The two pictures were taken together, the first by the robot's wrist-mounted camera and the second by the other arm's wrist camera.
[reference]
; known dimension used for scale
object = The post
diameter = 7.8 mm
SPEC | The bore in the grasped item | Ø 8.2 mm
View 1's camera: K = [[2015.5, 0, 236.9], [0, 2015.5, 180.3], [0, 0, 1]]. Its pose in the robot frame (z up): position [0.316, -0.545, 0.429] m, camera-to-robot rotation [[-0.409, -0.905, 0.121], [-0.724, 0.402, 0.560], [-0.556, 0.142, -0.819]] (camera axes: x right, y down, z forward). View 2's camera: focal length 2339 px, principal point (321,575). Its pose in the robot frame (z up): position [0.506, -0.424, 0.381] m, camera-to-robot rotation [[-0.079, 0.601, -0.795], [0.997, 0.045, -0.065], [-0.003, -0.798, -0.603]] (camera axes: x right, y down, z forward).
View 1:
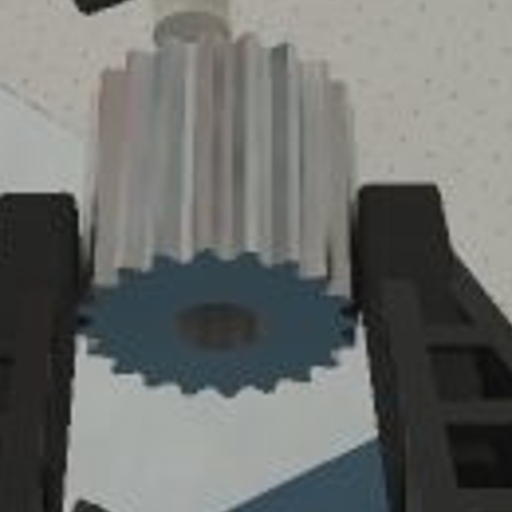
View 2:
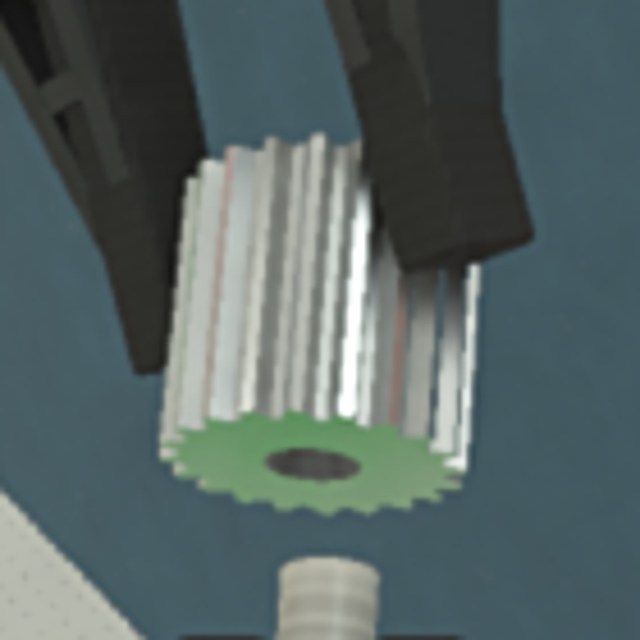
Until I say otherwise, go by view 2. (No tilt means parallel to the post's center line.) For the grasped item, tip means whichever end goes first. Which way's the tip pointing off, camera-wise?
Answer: Away from the camera.
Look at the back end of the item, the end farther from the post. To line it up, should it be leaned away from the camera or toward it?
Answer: Away
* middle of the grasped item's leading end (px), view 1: (221,114)
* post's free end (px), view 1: (192,35)
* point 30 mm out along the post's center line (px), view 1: (197,298)
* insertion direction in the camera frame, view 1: [-0.03, -0.83, 0.56]
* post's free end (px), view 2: (330,574)
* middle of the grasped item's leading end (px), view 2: (312,465)
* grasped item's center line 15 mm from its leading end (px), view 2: (326,298)
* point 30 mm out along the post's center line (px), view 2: (352,240)
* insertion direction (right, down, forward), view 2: [-0.06, 0.94, -0.32]
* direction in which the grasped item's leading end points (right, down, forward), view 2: [-0.08, 0.96, -0.28]
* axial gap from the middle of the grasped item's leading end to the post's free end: 10.0 mm
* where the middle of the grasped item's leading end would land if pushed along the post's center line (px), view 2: (304,578)
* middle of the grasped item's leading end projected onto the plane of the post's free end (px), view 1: (218,32)
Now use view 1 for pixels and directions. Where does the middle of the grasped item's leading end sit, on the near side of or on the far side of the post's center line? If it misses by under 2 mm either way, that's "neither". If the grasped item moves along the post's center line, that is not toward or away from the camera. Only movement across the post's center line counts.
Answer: neither
